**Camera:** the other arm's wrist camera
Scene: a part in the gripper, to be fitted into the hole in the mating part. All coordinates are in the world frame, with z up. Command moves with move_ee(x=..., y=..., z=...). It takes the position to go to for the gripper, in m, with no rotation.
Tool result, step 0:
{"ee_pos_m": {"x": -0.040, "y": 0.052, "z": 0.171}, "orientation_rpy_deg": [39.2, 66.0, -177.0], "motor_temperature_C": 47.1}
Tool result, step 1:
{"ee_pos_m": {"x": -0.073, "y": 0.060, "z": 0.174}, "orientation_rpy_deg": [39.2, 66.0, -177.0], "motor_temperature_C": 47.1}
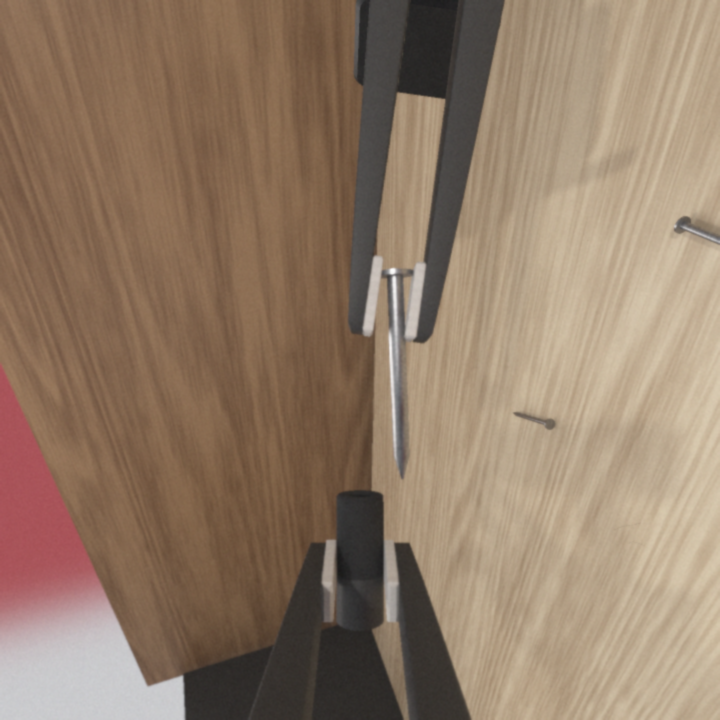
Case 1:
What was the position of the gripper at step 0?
{"x": -0.040, "y": 0.052, "z": 0.171}
